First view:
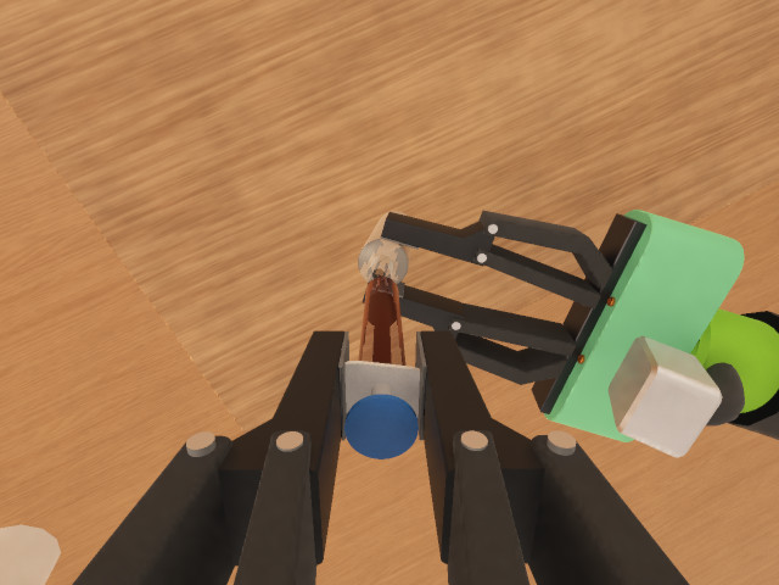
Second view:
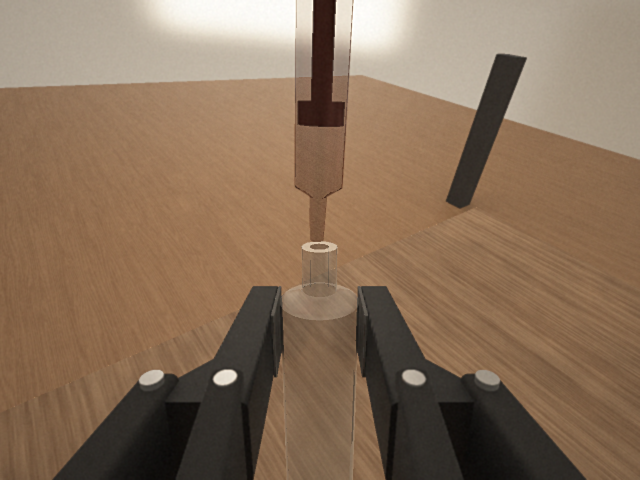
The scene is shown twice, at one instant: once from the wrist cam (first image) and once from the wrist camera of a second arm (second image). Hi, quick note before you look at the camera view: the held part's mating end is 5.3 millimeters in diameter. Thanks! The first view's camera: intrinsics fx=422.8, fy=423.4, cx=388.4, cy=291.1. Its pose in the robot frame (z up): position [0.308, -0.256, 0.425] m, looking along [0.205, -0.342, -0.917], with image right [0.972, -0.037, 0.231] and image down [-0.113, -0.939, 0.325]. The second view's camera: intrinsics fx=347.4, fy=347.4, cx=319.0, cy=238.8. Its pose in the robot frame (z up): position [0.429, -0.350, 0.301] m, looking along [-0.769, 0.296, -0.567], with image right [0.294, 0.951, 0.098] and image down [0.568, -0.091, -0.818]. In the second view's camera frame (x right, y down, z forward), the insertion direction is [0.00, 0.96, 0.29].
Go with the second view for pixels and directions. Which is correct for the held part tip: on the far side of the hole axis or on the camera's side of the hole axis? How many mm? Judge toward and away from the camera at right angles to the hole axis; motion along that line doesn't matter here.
camera's side, 2 mm

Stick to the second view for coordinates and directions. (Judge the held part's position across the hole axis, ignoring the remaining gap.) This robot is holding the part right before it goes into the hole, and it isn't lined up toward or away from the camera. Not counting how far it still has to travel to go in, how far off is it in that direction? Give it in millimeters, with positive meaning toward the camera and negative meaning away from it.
+2 mm

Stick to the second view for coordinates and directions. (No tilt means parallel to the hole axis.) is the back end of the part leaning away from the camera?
no

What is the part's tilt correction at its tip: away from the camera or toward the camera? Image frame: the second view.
The tip needs 6° toward the camera.

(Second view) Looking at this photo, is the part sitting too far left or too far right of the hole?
It's sitting too far left.

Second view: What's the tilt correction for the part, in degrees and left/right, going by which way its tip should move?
2° right
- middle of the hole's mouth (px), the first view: [378, 274]
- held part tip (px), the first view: [382, 279]
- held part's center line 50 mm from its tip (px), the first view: [382, 323]
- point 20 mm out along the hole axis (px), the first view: [373, 289]
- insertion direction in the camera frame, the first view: [0.09, -0.34, 0.93]
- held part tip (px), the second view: [316, 239]
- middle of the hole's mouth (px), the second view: [319, 246]
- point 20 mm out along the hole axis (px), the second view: [319, 183]
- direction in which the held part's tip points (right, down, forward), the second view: [-0.03, 0.92, 0.38]
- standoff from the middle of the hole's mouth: 3 mm
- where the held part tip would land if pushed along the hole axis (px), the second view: [316, 248]
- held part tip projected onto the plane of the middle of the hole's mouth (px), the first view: [382, 277]

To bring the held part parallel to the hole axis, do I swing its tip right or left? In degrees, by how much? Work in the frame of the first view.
right, 6°

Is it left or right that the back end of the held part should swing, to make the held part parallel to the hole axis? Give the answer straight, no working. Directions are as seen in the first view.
left

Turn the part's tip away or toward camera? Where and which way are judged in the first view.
toward

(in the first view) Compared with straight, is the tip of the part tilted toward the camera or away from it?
The tip is tilted 2° away from the camera.
